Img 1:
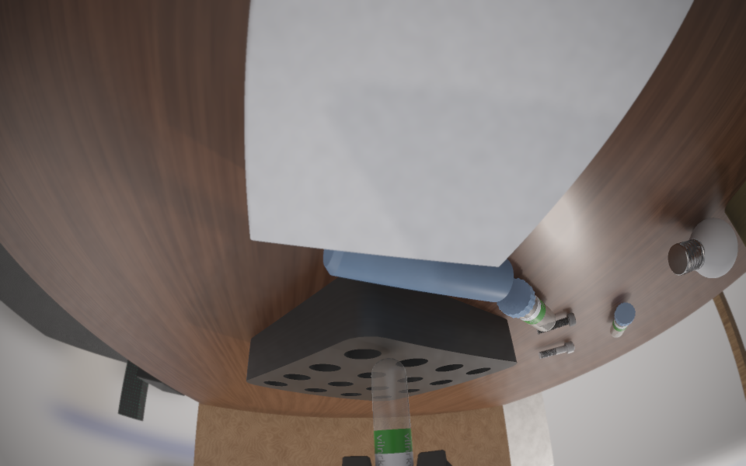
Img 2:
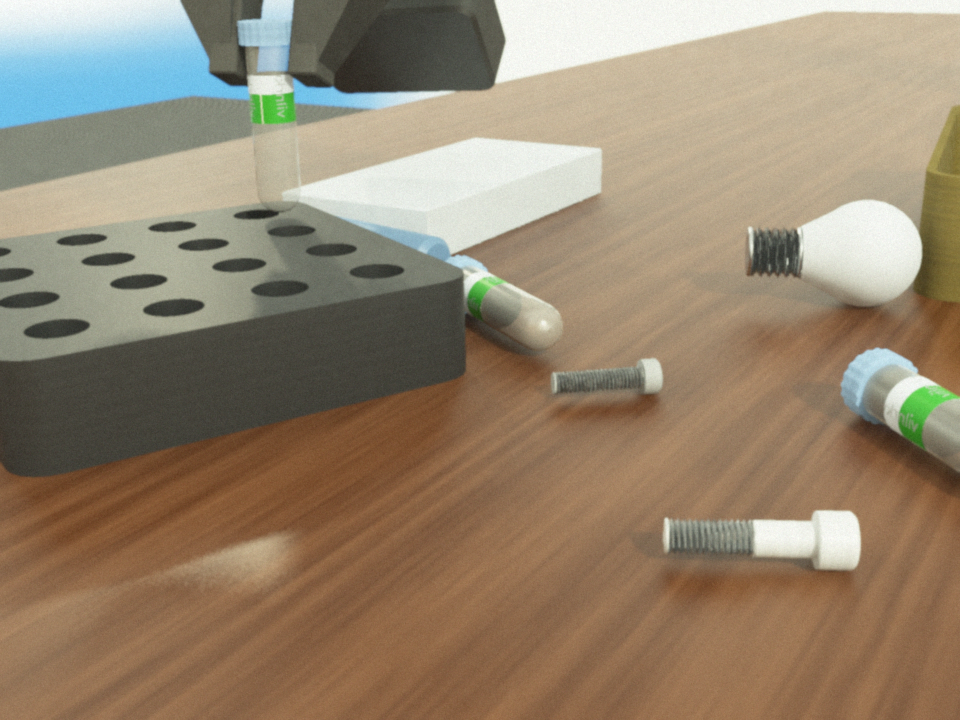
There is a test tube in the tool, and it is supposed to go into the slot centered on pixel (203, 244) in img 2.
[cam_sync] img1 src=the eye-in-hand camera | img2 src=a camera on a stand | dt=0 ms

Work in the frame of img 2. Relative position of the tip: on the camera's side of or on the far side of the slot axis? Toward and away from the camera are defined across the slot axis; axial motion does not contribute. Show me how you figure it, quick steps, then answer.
Img 2: tip at [280, 211], slot at [203, 244]
Img 1: tip at [387, 358], slot at [371, 375]
Let g be the gap along the axis, d the offset away from img 2's camera, and s the offset to the right in img 2
s ≈ 20.6 mm
In img 2 it looks 7.4 mm out along the axis: 0.97 g + 0.24 d - 0.01 s = 7.4
In img 1 it looks 5.6 mm across the axis (right is positive): -0.49 d + 0.87 s = 5.6
Solving: g = 1.6 mm, d = 25.1 mm
Answer: far side
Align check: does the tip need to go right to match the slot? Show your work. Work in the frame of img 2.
Tip at [280, 211], slot at [203, 244]
Gap along the axis ≈ 1.6 mm
Pushed straight in, it lands at [281, 217]
Its miss has a component of 79.3 px right
Scale that way ≈ 3.85 px/mm
Offset = 79.3 / 3.85 = 20.6 mm
Answer: no
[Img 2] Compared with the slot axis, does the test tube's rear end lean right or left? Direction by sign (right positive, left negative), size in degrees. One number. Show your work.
Tip at [280, 211]
50 mm back along its center line: [266, 23]
If it were straight, that would be at [266, 23]
The difference has a component of 0.0 px left
At about 3.88 px/mm, that's 0.0 / 3.88 = 0.0 mm
Its rear end leans asin(0.0 / 50) = 0° that way
Answer: 0
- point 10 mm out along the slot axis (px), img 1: [372, 397]
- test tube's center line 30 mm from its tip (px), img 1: [393, 445]
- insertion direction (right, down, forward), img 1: [-0.04, -0.78, 0.62]
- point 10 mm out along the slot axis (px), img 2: [199, 205]
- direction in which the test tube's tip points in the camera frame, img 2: [0.02, 0.94, 0.34]
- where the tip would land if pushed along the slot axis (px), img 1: [387, 354]
